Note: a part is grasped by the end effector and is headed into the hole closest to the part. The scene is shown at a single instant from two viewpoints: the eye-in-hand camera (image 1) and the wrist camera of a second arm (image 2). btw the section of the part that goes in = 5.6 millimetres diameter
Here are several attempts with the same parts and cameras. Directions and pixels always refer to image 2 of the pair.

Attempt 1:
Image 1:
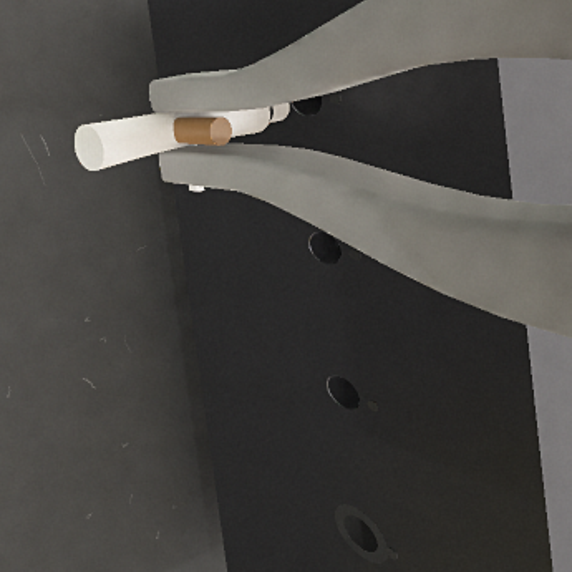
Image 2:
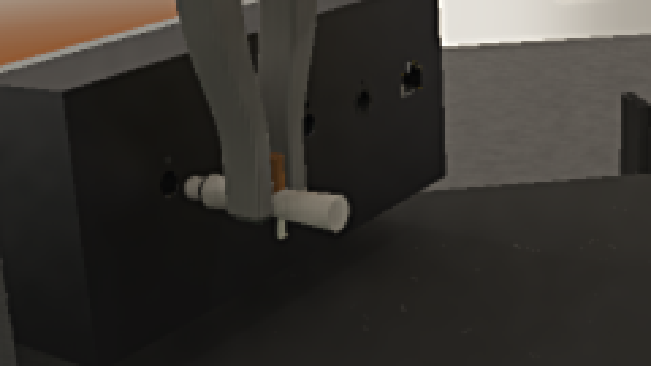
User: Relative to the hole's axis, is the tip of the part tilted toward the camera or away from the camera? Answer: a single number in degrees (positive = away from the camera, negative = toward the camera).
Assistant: 0.0
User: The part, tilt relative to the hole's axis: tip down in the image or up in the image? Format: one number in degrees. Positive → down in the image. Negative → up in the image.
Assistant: 0.0
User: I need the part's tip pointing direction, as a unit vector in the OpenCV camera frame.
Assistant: [-0.73, -0.14, 0.67]

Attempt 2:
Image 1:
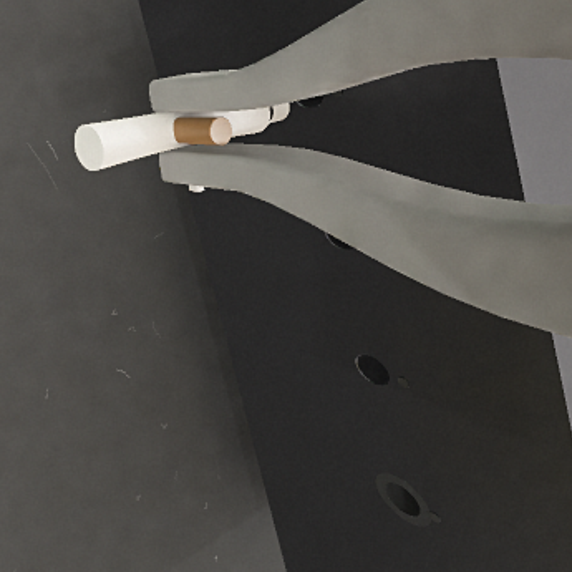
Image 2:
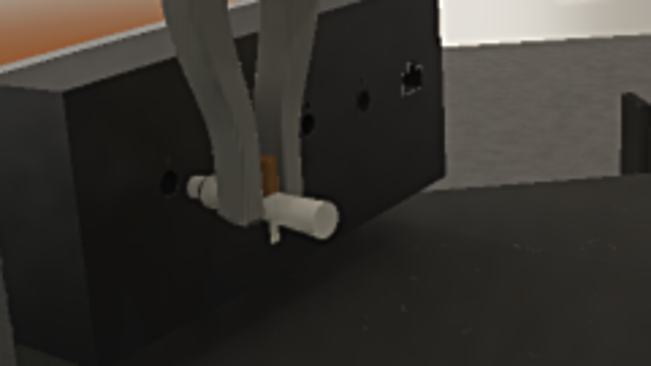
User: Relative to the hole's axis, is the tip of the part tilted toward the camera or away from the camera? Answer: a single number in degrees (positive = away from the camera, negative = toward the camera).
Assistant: 7.4
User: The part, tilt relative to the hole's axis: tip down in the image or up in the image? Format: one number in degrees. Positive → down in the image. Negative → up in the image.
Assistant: -3.0
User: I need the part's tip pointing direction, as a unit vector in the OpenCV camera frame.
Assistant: [-0.62, -0.18, 0.76]
